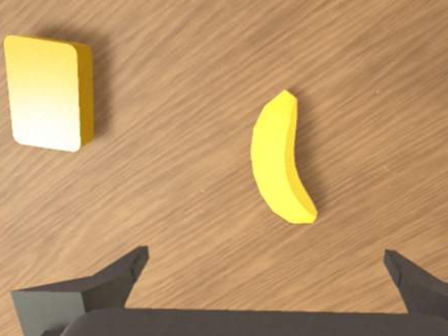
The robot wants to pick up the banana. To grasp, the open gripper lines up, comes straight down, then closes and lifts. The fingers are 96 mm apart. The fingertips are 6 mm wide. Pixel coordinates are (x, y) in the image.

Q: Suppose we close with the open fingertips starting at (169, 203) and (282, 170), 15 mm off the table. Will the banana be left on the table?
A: Yes.
